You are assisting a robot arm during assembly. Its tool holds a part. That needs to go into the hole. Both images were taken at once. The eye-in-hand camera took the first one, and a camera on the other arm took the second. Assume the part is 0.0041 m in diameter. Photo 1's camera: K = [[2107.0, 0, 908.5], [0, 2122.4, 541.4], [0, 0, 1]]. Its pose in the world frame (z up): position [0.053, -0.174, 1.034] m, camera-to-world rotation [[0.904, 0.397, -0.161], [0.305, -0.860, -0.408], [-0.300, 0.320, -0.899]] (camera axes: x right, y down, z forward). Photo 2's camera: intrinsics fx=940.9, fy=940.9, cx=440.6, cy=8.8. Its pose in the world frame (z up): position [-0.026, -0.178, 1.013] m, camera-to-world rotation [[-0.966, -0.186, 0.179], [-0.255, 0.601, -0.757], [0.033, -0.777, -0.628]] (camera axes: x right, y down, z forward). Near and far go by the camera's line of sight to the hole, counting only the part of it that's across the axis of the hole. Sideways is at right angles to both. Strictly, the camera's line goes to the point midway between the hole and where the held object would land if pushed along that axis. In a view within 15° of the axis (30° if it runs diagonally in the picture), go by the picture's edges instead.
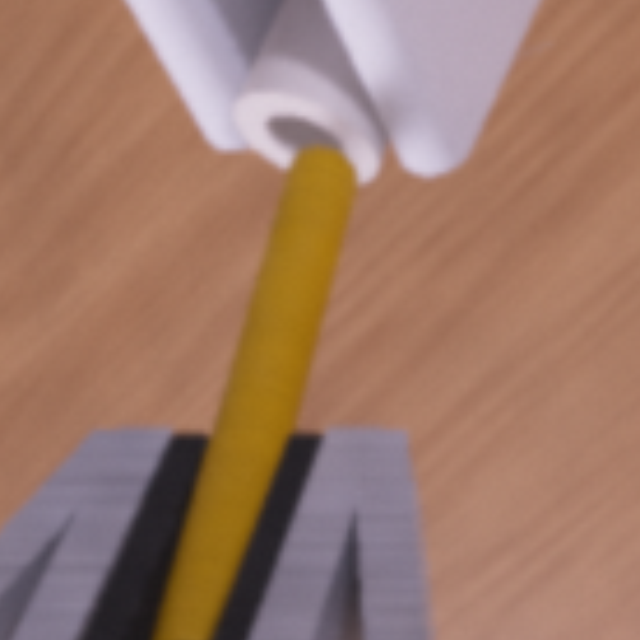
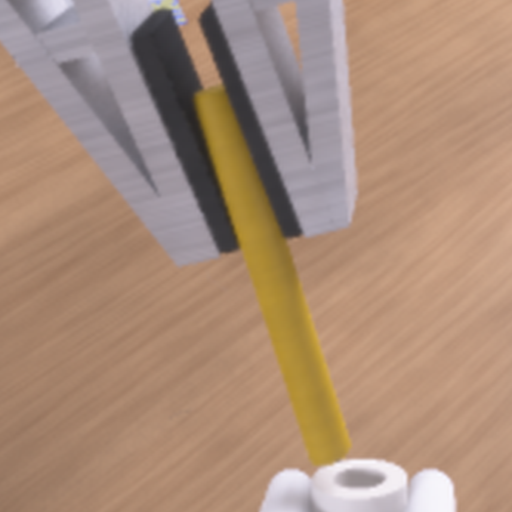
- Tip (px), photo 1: (325, 169)
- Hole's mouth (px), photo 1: (306, 140)
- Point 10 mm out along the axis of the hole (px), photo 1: (245, 277)
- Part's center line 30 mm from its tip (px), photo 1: (220, 556)
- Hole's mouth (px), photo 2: (359, 477)
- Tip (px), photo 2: (331, 454)
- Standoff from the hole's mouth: 2.4 mm
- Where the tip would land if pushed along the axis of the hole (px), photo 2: (330, 481)
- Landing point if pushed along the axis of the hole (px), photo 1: (339, 136)

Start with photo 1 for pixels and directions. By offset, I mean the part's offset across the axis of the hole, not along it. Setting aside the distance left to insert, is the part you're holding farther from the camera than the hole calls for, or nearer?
Nearer

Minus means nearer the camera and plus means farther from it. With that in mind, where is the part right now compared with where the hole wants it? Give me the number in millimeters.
-2.2 mm

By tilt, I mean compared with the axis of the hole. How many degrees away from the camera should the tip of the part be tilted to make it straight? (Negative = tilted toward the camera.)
-20°

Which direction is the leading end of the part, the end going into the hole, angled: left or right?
left
